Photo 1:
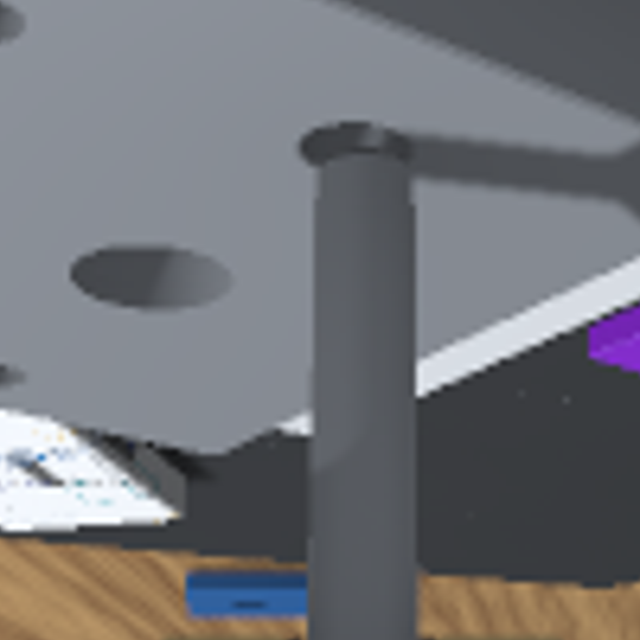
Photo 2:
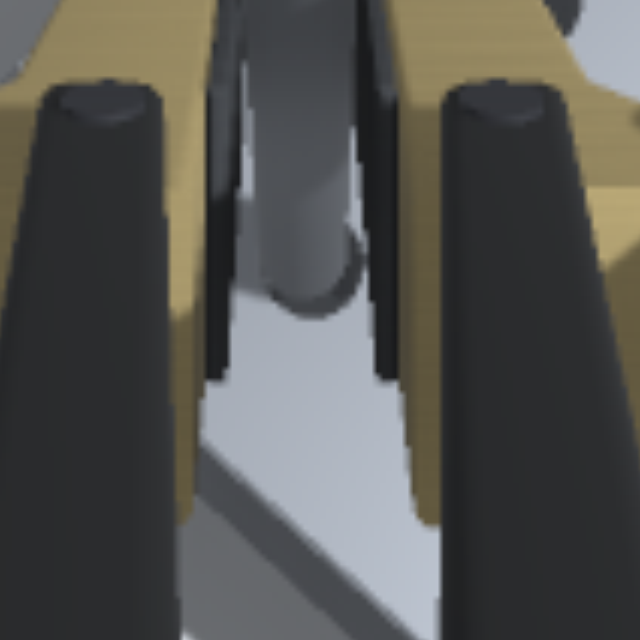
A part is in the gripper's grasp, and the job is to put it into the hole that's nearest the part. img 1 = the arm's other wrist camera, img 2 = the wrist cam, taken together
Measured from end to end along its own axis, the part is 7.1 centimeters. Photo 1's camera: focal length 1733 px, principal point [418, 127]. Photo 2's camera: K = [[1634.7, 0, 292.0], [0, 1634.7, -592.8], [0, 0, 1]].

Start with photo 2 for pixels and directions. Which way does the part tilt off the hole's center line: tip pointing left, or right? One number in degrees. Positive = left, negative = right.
-0.3
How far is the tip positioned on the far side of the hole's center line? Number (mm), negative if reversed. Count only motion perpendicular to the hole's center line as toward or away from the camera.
0.2
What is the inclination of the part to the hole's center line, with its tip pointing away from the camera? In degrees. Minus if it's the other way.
-2.1
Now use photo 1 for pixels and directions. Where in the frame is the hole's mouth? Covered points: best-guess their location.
[355, 150]
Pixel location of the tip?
[364, 162]
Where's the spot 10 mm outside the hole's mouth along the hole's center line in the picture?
[353, 250]
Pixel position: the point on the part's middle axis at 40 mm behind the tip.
[362, 610]
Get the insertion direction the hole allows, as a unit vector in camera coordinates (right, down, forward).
[0.00, -0.88, 0.48]
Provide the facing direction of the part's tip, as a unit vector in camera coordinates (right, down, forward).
[-0.01, -0.90, 0.44]
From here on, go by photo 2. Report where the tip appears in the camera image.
[302, 255]
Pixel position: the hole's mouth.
[311, 261]
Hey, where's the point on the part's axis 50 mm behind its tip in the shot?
[299, 27]
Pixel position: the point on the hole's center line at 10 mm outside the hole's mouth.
[312, 228]
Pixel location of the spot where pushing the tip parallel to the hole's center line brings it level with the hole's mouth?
[302, 259]
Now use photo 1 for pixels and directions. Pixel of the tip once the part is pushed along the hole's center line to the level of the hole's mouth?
[365, 151]
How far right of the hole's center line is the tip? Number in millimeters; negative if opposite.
0.9
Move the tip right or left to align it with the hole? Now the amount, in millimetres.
left, 0.9 mm
